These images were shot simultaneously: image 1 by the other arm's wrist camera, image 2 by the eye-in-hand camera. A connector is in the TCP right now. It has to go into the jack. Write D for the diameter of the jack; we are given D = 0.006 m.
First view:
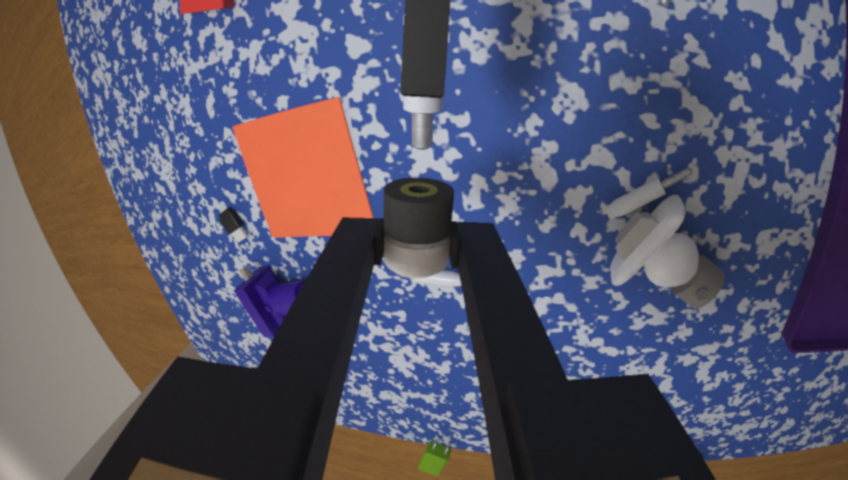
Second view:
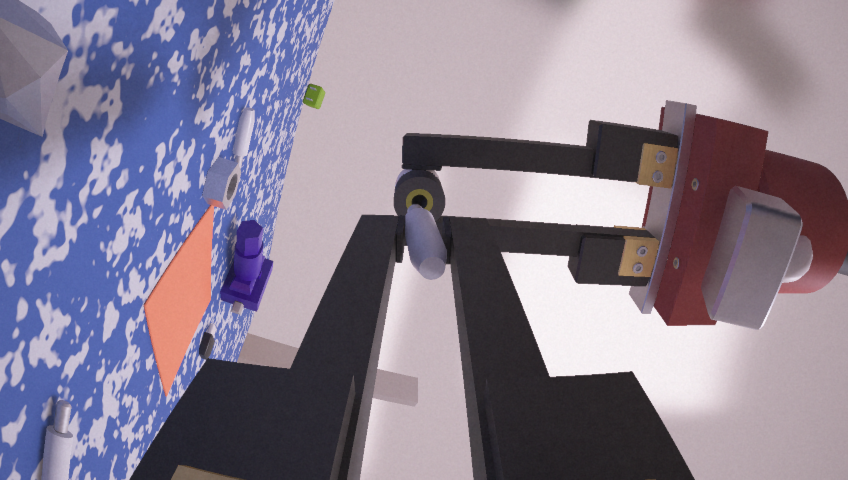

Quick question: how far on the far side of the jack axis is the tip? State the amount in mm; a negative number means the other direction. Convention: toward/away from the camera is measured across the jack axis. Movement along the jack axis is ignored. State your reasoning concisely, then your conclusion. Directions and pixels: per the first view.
The first view: tip at x=422, y=147, jack at x=419, y=189
The second view: tip at x=415, y=211, jack at x=419, y=202
Let g be the gap along the axis, d the offset away from the first view's camera, and s the offset to the right in the first view
s ≈ 0.4 mm
In the first view it looks 11.4 mm out along the axis: 0.93 g + 0.37 d = 11.4
In the second view it looks -1.8 mm across the axis (right is positive): -0.99 d + 0.11 s = -1.8
Solving: g = 11.5 mm, d = 1.9 mm
=> 1.9
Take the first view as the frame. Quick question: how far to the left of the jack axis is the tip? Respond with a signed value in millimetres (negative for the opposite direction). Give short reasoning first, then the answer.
Tip at x=422, y=147, jack at x=419, y=189
Gap along the axis ≈ 11.5 mm
Pushed straight in, it lands at x=420, y=186
Its miss has a component of 1.4 px right
Scale that way ≈ 3.61 px/mm
Offset = 1.4 / 3.61 = 0.4 mm
=> -0.4
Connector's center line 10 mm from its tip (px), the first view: x=422, y=111
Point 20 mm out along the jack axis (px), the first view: x=422, y=117
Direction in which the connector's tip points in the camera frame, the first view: [-0.02, 0.83, 0.56]
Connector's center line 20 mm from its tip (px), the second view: x=421, y=233
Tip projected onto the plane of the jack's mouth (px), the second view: x=414, y=201
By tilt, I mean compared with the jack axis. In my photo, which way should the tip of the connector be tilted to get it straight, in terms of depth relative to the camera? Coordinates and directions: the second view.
Away from the camera
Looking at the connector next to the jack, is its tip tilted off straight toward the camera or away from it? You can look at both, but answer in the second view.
Its tip is tilted off toward the camera.
